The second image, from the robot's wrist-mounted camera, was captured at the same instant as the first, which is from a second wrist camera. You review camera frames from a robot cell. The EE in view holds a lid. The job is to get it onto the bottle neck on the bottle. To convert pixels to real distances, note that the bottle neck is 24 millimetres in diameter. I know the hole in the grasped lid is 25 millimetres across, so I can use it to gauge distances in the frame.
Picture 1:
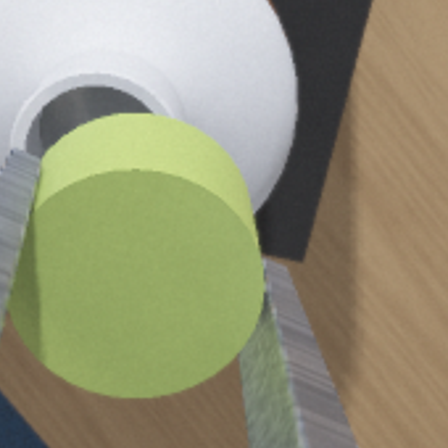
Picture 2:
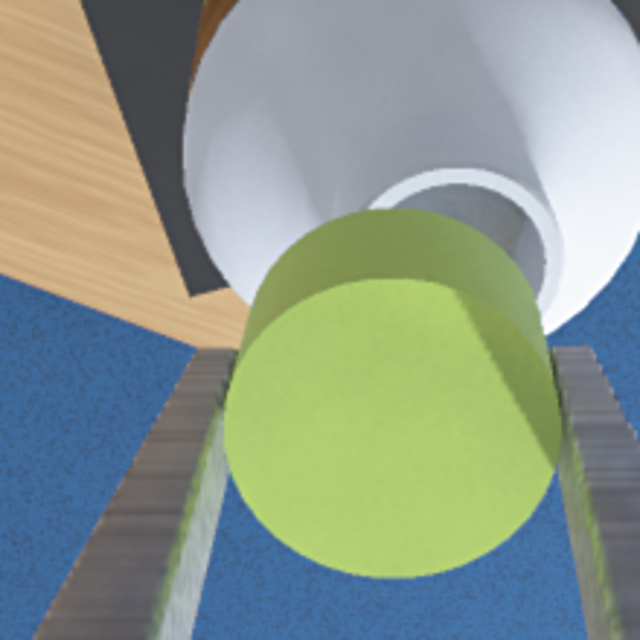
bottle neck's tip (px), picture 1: [96, 156]
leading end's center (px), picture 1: [137, 219]
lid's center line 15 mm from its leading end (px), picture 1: [135, 278]
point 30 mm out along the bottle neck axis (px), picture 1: [70, 231]
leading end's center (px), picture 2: [395, 346]
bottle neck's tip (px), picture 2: [453, 270]
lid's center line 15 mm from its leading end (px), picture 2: [392, 421]
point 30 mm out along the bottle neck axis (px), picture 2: [492, 425]
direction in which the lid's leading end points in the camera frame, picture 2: [-0.01, -0.36, 0.93]
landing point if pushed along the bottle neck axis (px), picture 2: [383, 271]
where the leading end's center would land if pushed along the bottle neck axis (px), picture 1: [144, 180]
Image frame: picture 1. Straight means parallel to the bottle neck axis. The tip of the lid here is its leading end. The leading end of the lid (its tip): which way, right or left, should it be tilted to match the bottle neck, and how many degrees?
Right, 4°
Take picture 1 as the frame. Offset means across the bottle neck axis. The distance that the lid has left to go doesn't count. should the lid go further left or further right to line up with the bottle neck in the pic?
further left
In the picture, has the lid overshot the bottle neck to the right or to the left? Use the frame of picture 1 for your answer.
It has overshot to the right.
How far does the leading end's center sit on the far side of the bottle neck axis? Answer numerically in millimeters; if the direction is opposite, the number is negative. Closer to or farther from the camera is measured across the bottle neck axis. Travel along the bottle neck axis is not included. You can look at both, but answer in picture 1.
1.7
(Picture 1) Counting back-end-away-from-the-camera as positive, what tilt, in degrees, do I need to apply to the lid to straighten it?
-6 degrees
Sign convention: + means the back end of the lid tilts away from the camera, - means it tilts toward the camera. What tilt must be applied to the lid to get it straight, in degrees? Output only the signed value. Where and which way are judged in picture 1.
-6
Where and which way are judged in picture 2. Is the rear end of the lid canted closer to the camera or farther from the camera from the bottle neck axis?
closer
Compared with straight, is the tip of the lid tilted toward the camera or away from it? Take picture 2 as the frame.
The tip is tilted 5° away from the camera.
